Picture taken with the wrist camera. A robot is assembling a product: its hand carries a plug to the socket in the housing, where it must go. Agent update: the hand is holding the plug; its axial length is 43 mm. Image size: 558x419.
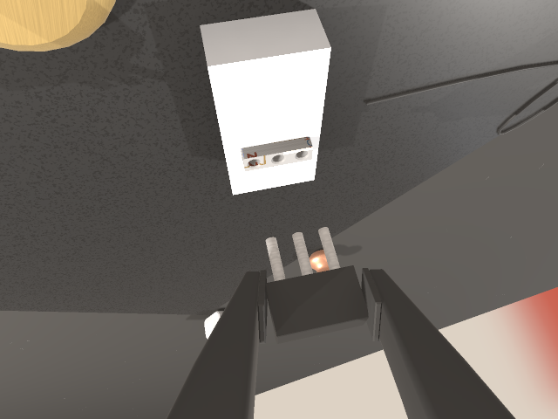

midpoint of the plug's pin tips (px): (297, 234)
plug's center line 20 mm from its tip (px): (308, 276)
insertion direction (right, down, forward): [-0.21, -0.85, 0.47]
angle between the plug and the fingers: 41°
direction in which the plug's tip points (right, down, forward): [-0.21, -0.85, 0.47]
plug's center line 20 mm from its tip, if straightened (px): (308, 276)
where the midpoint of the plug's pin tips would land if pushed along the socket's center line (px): (277, 160)
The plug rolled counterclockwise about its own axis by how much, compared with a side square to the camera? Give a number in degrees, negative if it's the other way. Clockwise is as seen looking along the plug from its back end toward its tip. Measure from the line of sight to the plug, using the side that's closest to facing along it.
-9
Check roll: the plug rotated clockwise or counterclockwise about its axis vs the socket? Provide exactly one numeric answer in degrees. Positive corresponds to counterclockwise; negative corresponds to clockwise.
-1
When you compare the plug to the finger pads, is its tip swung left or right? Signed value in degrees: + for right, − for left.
-11
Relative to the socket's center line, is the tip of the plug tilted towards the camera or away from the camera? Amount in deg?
0°
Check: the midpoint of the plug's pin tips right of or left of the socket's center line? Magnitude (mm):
0.5 mm left
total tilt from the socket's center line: 0°
